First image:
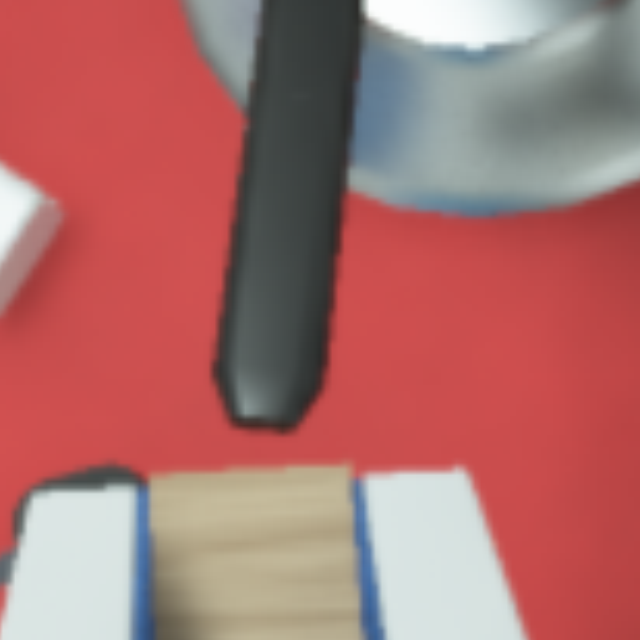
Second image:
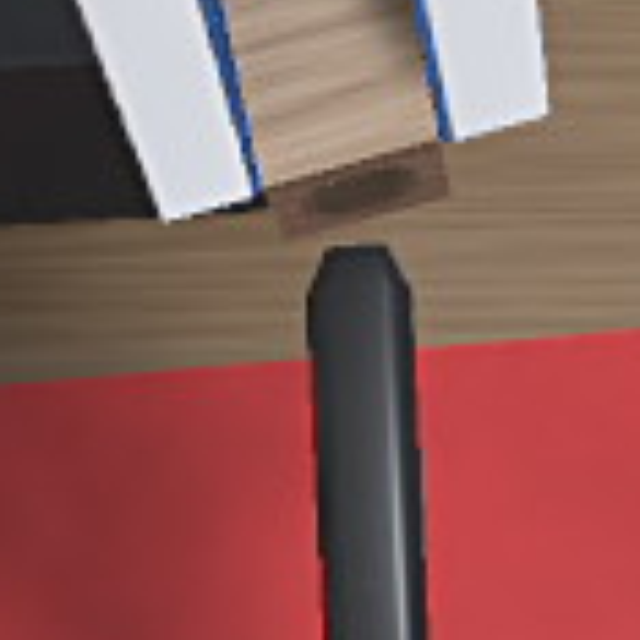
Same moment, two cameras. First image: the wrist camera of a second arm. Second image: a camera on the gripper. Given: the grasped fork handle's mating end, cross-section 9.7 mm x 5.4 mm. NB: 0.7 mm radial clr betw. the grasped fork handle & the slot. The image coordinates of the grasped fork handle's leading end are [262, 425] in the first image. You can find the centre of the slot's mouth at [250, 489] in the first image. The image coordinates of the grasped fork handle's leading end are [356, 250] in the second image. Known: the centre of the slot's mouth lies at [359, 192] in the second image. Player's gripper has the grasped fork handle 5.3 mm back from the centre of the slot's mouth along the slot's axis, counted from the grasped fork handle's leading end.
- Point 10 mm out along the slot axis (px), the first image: [244, 375]
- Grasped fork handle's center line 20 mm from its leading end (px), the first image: [288, 211]
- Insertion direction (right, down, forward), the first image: [0.05, 0.94, -0.32]
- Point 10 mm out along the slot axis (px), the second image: [382, 300]
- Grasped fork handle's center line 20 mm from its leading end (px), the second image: [367, 476]
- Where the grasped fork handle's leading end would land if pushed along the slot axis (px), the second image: [344, 193]
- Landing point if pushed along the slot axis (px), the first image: [266, 486]

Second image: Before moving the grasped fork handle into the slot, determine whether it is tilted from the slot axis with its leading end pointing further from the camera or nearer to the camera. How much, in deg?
Nearer, 4 degrees

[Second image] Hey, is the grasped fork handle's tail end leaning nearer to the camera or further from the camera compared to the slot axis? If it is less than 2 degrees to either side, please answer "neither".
Further

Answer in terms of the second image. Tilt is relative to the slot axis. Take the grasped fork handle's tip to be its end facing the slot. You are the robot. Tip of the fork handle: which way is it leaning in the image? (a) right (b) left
a

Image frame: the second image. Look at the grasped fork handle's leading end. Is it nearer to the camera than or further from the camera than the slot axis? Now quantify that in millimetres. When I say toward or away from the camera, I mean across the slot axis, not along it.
Nearer, 0.5 mm

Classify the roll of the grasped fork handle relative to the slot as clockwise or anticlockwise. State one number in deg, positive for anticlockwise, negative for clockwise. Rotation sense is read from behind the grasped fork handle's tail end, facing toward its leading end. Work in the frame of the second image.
-2
